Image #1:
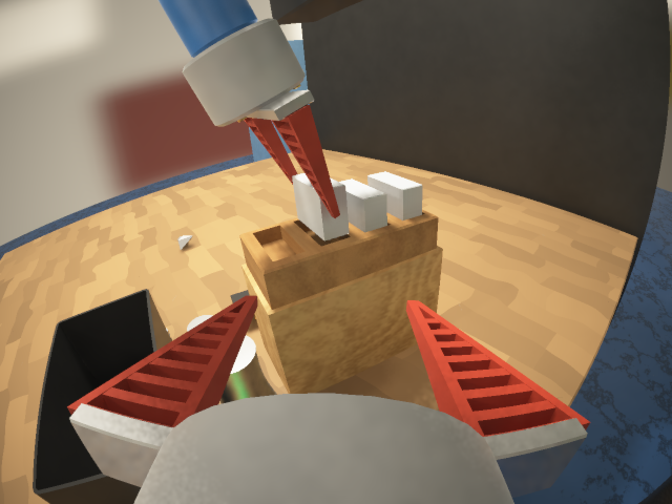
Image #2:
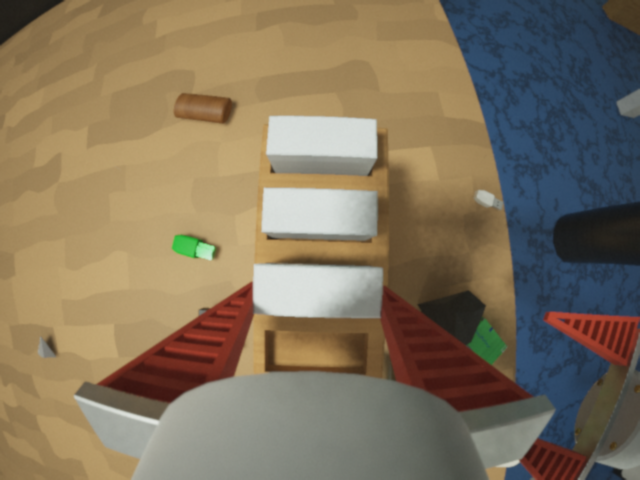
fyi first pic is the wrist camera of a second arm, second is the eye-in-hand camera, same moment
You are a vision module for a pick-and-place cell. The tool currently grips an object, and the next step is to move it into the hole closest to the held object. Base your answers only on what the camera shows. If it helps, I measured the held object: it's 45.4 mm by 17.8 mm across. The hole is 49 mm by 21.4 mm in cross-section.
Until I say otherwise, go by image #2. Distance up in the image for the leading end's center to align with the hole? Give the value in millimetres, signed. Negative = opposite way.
-1.6
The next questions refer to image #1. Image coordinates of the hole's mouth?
(319, 228)
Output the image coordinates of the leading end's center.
(321, 226)
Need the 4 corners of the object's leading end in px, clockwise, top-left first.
(299, 219), (319, 213), (348, 234), (325, 241)
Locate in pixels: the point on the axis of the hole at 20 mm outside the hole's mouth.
(316, 201)
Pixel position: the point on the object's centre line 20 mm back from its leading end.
(318, 199)
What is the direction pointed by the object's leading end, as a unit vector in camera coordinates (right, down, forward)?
[0.08, 0.87, 0.48]
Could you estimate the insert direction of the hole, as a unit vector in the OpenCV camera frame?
[0.08, 0.87, 0.48]
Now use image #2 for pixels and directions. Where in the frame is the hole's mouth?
(317, 287)
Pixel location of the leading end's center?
(318, 284)
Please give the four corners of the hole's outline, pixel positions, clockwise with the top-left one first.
(265, 262), (371, 265), (369, 311), (264, 308)
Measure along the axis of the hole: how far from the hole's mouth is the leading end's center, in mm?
1.4 mm
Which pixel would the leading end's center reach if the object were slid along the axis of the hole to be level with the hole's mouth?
(318, 284)
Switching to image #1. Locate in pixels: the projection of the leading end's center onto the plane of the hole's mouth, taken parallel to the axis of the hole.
(322, 228)
